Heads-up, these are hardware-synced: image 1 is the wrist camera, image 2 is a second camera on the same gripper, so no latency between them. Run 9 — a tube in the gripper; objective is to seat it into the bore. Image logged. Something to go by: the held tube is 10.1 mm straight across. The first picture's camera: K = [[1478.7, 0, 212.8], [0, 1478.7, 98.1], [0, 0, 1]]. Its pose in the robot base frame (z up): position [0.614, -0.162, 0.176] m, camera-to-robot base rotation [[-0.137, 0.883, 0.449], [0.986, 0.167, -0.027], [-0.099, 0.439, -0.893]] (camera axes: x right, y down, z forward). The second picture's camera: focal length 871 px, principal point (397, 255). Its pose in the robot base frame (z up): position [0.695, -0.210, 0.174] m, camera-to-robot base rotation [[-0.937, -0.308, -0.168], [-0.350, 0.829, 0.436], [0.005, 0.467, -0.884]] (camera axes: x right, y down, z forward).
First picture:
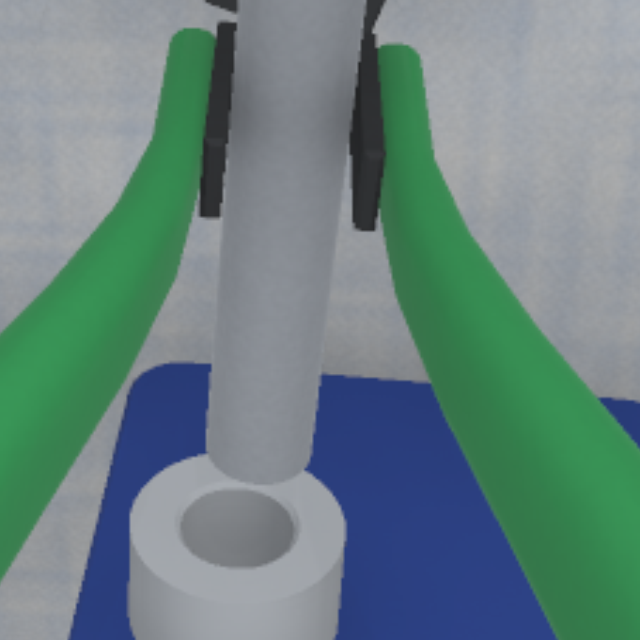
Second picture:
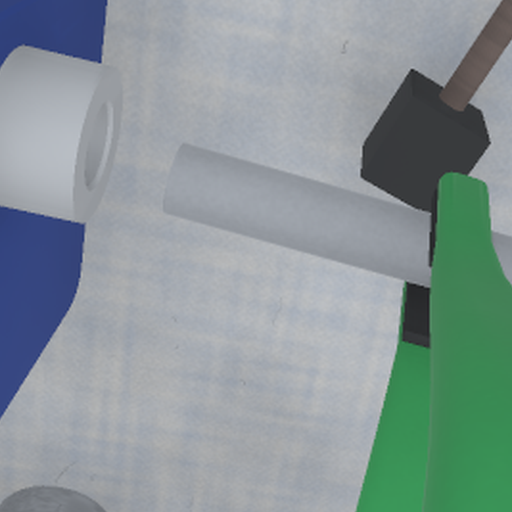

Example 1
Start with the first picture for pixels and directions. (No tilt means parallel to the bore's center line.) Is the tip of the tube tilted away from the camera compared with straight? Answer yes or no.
yes
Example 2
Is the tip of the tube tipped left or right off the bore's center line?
left
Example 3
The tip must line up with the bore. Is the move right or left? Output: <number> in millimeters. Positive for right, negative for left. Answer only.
-1.7
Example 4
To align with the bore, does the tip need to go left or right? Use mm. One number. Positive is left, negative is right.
1.7
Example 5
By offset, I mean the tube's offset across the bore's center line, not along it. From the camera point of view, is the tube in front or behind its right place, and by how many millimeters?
In front, 1.2 mm
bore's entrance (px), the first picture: (237, 522)
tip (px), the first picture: (258, 446)
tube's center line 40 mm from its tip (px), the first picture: (294, 80)
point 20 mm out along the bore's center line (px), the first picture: (245, 358)
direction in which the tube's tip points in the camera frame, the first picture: [-0.06, 0.87, 0.49]
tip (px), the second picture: (175, 178)
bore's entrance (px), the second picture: (99, 145)
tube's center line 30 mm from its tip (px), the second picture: (385, 237)
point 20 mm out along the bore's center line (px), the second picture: (245, 179)
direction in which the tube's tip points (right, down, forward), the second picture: [-0.96, -0.27, -0.09]
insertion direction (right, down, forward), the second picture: [-0.97, -0.22, -0.12]
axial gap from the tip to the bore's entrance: 10.7 mm
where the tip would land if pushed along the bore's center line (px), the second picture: (95, 160)
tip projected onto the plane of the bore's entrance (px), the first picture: (253, 532)
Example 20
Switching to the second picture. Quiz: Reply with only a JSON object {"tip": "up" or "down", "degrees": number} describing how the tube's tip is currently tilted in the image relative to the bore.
{"tip": "up", "degrees": 3.1}
